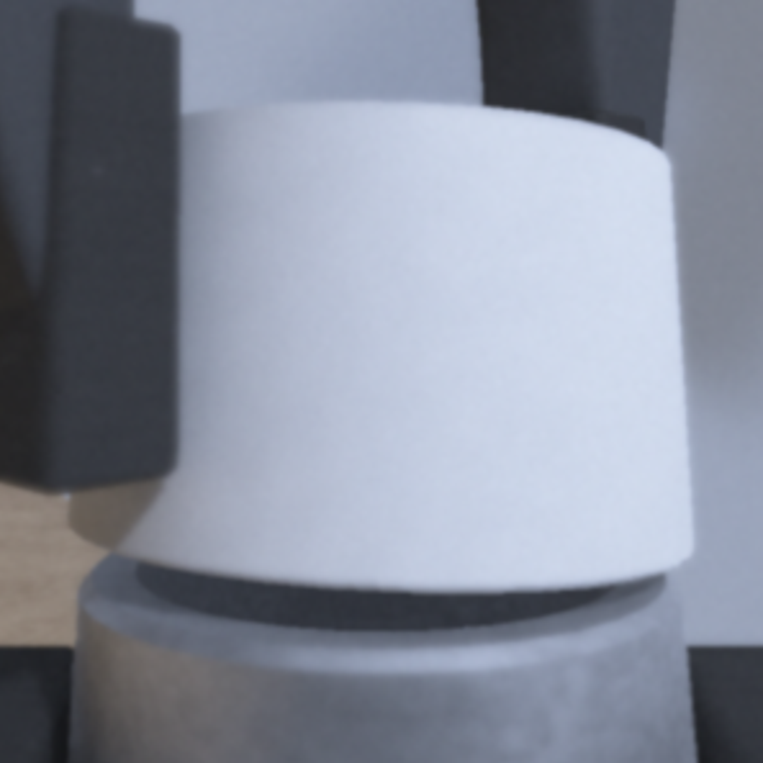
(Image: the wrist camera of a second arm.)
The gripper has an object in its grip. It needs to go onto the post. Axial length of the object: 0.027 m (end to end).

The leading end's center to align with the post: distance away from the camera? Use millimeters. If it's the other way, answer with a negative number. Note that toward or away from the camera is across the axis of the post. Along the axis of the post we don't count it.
-3.5
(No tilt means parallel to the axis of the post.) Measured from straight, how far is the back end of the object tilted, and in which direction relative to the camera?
2°, away from the camera
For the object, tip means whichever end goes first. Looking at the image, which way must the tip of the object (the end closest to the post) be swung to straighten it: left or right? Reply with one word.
right
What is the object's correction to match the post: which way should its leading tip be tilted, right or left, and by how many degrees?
Right, 2 degrees
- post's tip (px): (375, 559)
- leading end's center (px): (374, 523)
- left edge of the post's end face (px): (102, 558)
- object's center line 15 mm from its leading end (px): (379, 317)
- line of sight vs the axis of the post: 78 degrees
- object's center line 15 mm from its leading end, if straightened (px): (371, 317)
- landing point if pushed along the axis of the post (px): (375, 548)
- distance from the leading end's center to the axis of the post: 3.5 mm
